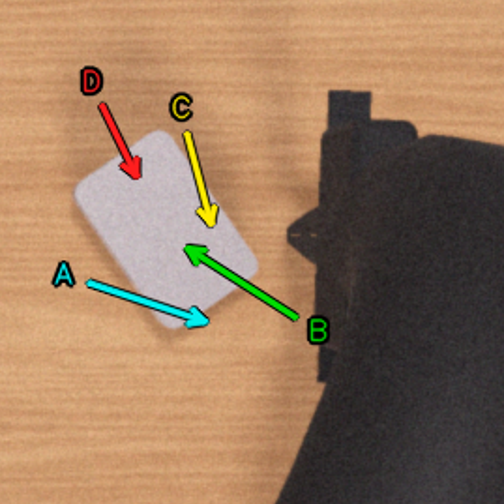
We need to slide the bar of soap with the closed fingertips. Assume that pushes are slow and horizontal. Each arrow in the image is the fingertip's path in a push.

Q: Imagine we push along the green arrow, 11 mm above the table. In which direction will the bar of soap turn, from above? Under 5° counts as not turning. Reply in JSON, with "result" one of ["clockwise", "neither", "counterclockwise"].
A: {"result": "neither"}
